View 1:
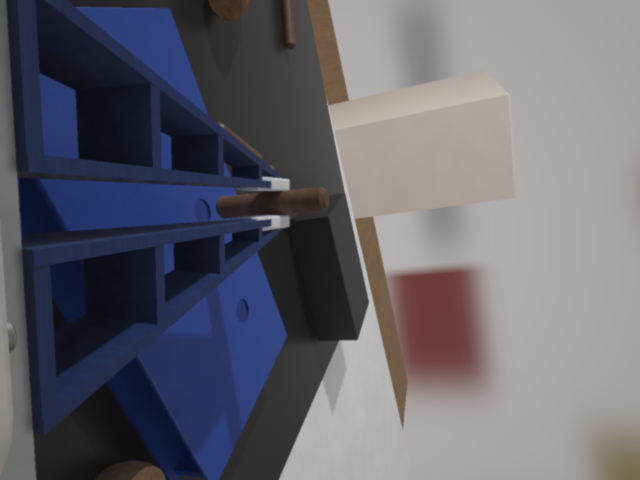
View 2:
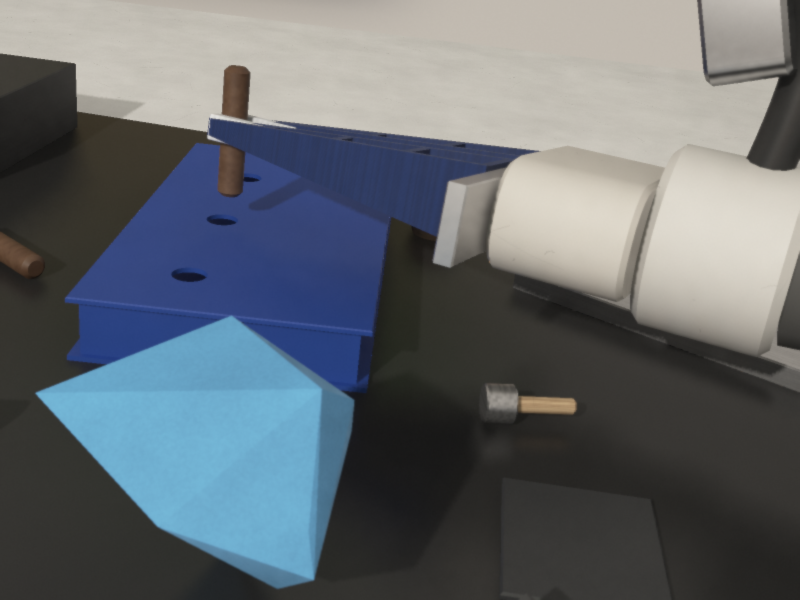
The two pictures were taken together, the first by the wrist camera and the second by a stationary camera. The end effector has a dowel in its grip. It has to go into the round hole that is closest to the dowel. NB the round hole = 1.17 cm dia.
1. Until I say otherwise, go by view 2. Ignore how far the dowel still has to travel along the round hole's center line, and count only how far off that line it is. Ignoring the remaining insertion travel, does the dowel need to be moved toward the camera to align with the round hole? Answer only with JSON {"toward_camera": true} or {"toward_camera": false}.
{"toward_camera": false}
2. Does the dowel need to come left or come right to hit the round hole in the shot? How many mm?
Left, 2.4 mm
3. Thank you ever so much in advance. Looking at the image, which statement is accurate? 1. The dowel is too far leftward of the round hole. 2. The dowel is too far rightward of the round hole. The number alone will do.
2
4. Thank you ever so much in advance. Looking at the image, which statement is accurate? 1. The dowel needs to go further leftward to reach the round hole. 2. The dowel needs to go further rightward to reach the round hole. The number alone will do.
1
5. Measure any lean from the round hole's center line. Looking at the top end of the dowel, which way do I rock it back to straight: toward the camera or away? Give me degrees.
Toward the camera, 3°
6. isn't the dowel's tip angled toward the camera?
yes
